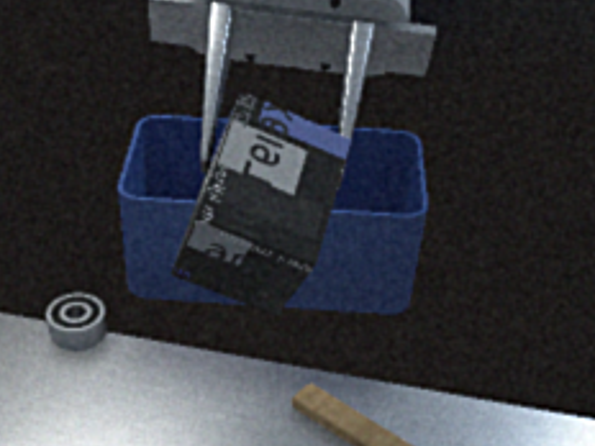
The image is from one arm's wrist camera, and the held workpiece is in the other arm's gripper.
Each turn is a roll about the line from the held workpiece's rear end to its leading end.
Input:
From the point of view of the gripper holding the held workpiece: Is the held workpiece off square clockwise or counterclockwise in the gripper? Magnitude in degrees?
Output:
counterclockwise, 15°

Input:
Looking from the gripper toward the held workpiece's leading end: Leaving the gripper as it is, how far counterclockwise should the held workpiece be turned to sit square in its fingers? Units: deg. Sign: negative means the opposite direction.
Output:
-15

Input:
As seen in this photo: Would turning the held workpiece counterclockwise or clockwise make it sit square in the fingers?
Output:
counterclockwise

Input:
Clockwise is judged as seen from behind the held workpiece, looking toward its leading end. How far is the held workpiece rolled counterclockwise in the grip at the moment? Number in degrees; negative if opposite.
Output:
15
